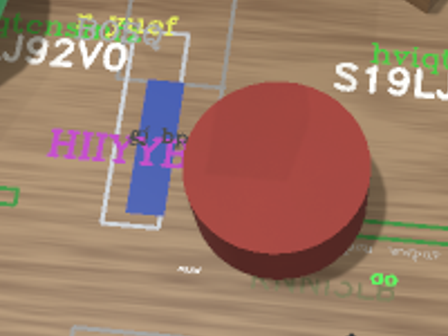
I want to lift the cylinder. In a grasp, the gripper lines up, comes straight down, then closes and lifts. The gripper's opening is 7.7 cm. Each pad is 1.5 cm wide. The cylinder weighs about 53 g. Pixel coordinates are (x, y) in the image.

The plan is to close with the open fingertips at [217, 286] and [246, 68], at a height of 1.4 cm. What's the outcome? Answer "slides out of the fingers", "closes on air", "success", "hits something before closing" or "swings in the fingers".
success
